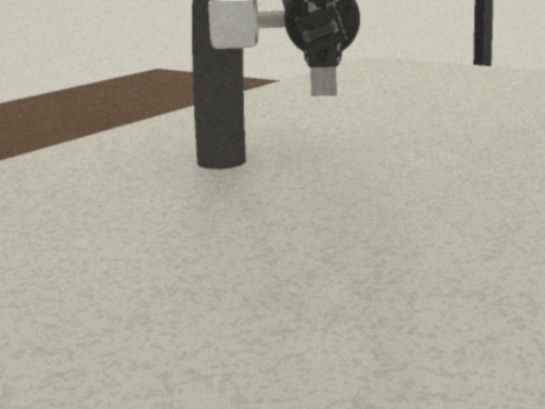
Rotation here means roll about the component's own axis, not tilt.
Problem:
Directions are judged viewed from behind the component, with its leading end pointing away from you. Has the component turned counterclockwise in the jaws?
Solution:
No
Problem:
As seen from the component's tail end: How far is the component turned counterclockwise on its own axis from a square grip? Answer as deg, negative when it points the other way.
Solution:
-19
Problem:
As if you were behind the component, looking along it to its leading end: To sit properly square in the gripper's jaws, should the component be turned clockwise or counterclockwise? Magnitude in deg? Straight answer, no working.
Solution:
Counterclockwise, 19 deg
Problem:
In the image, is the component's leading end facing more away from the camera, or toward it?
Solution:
Toward
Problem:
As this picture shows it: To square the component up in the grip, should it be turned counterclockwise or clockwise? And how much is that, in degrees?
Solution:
Clockwise, 19 deg
